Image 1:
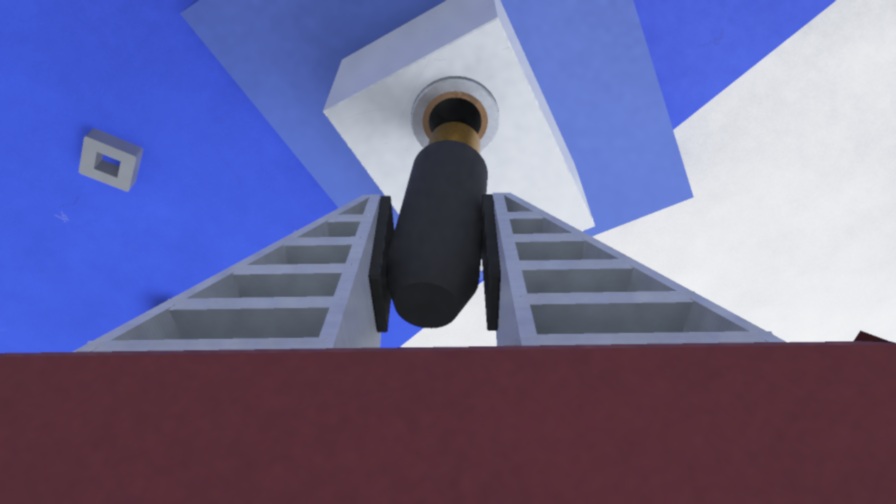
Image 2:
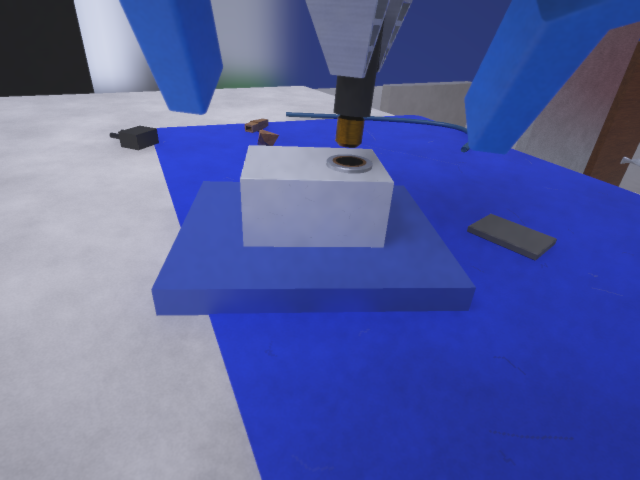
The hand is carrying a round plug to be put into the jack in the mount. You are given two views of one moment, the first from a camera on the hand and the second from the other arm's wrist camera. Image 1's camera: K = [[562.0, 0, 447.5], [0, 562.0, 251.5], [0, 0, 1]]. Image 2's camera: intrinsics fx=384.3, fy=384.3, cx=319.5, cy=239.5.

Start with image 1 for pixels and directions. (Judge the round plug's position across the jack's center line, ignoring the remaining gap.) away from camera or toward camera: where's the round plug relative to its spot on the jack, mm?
away from camera, 1.5 mm
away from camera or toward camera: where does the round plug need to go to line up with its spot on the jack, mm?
toward camera, 1.5 mm
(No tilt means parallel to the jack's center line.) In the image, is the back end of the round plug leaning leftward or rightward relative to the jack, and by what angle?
Leftward, 6°
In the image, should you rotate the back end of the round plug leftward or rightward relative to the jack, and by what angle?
Rightward, 6°
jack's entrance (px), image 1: (455, 122)
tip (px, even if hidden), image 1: (455, 142)
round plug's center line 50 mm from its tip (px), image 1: (429, 288)
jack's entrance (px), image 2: (349, 161)
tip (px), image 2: (347, 145)
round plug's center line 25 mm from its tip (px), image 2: (355, 87)
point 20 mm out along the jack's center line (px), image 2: (353, 117)
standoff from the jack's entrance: 7.1 mm
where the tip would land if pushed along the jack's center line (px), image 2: (346, 160)
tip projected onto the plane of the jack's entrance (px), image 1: (455, 127)
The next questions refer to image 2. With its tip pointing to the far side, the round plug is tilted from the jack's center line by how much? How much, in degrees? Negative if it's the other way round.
-5
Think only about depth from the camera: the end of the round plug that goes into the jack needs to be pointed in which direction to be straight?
Away from the camera
